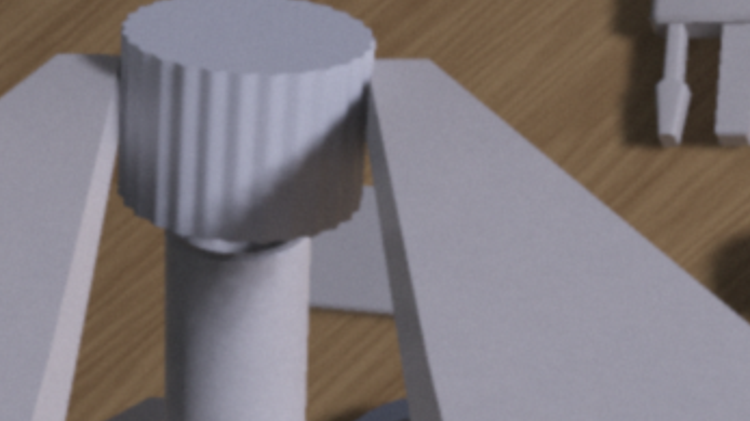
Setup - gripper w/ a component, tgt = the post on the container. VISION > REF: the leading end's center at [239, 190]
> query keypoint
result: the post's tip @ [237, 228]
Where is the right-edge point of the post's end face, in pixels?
[310, 229]

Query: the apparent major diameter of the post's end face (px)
146 px

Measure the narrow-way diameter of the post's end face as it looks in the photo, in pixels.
59 px

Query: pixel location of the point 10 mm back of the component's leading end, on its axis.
[247, 53]

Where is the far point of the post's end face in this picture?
[238, 199]

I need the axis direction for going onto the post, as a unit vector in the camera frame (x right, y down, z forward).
[-0.02, 0.94, 0.33]

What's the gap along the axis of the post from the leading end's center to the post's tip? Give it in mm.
7.0 mm

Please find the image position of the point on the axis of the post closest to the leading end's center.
[238, 141]

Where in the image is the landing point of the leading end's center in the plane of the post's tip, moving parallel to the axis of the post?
[238, 283]

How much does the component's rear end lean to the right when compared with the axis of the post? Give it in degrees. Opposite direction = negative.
2

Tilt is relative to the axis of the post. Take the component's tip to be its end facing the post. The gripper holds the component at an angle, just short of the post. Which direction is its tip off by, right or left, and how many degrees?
Left, 2 degrees

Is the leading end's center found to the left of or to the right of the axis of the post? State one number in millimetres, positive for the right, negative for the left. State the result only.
0.1

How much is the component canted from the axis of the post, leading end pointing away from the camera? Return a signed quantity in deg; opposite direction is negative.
1

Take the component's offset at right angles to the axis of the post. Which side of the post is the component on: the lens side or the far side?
the lens side

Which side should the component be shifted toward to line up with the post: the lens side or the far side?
the far side
